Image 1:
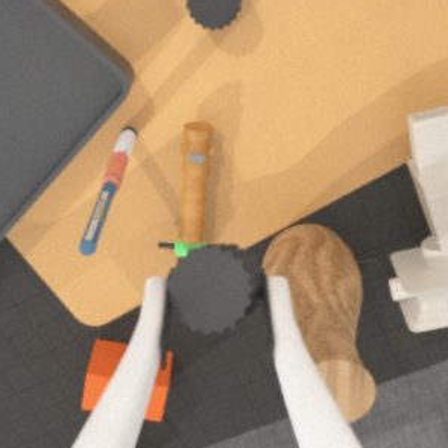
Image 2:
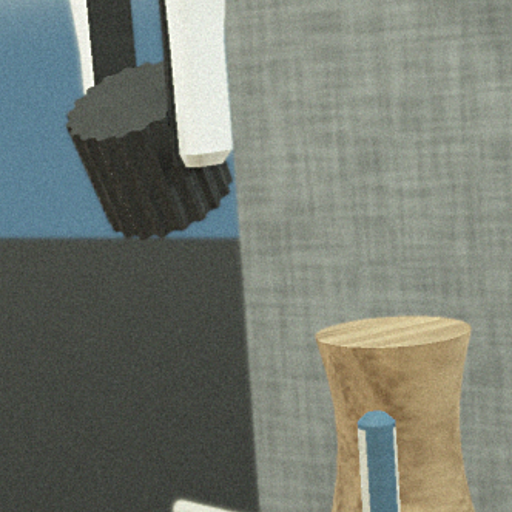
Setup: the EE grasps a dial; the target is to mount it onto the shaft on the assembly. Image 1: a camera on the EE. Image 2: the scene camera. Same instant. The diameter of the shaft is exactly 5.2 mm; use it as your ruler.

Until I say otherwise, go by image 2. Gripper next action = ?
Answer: Swing the dial's tail end 14° to the right and 27° further from the camera, pivoting on its leading end. Move the dial 27.9 mm to the right and 32.5 mm nearer to the camera. Then push it straight on.
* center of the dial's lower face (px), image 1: x=227, y=283
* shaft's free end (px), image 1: x=86, y=250
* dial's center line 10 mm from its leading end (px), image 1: x=218, y=286
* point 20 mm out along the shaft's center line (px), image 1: x=73, y=285
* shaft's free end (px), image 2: x=375, y=413
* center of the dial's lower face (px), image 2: x=169, y=198
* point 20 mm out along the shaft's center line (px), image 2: x=367, y=272
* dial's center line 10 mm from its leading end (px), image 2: x=148, y=147
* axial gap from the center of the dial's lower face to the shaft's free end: 29.0 mm
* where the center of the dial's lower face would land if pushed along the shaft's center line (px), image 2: x=184, y=375
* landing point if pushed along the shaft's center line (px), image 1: x=227, y=232

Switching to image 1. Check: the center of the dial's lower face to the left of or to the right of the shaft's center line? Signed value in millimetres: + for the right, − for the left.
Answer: 40.1
